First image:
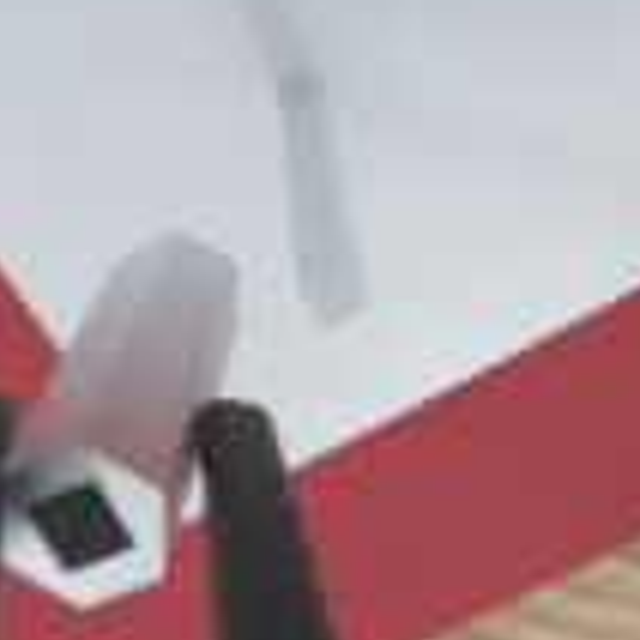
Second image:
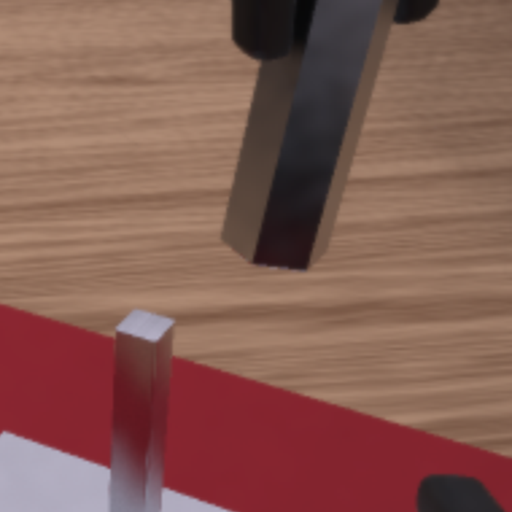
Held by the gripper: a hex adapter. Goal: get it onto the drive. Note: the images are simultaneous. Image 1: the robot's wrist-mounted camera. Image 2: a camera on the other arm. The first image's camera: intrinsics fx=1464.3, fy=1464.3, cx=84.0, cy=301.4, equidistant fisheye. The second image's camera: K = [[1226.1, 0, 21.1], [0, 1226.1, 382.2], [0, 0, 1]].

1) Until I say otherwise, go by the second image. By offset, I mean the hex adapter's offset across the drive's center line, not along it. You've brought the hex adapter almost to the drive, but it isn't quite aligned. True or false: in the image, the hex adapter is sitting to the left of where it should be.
False

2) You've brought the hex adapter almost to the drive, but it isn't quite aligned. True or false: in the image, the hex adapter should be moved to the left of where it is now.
True

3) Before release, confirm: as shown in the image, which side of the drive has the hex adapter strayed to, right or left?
Right

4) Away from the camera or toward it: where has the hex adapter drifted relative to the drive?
Away from it

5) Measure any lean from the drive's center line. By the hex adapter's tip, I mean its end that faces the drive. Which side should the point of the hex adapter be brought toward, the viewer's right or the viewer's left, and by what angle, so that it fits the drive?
The viewer's right, 7.0°

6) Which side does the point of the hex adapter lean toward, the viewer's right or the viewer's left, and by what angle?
The viewer's left, 7.0°

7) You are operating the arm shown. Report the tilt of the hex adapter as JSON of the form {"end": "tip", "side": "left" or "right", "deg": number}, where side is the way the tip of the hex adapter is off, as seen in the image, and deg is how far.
{"end": "tip", "side": "left", "deg": 7.0}

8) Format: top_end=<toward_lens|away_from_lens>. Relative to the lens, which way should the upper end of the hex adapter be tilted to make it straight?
top_end=toward_lens
